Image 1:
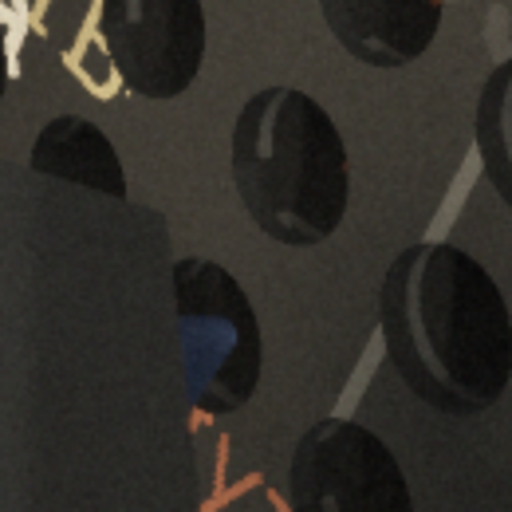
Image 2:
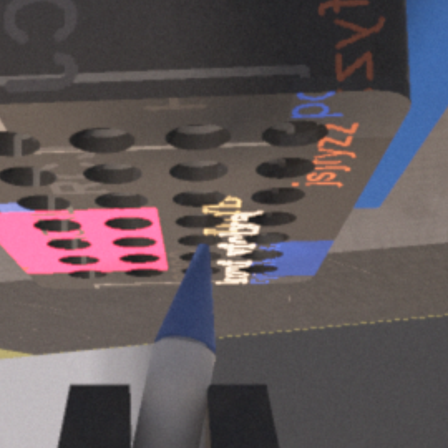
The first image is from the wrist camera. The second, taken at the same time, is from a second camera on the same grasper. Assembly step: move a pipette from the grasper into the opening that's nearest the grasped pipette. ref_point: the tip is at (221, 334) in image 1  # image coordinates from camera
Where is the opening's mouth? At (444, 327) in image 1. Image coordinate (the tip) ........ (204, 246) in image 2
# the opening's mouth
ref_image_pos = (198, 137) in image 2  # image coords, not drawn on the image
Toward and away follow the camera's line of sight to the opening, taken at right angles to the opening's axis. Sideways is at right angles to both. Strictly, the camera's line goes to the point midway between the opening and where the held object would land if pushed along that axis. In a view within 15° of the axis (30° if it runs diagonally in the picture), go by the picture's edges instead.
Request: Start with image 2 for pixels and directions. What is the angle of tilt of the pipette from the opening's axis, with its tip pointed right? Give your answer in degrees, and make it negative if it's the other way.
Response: 11

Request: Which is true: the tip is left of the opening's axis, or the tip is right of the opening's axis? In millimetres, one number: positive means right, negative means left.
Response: 0.6

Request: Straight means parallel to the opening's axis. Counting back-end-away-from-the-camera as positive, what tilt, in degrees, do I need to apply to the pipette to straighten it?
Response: 14 degrees

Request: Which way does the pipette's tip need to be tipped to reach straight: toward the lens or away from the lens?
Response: Toward the lens, by 14°.

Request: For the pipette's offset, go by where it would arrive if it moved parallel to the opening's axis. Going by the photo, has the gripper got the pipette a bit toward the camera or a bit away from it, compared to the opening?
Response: A bit away from the camera, 4.3 mm.

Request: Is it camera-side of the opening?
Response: No.
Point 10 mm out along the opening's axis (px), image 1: (341, 359)
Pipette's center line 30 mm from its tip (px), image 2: (169, 425)
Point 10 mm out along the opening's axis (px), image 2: (199, 200)
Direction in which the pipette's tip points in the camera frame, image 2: [0.18, -0.93, 0.33]
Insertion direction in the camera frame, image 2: [-0.02, -0.99, 0.10]
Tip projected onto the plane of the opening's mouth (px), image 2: (201, 148)
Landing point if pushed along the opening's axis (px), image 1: (393, 285)

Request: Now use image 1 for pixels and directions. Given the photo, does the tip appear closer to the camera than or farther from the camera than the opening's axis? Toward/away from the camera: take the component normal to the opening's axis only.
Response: Farther

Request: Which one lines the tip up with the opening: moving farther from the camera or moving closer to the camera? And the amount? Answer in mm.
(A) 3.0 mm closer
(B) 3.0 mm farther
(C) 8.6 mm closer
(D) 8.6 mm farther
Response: A
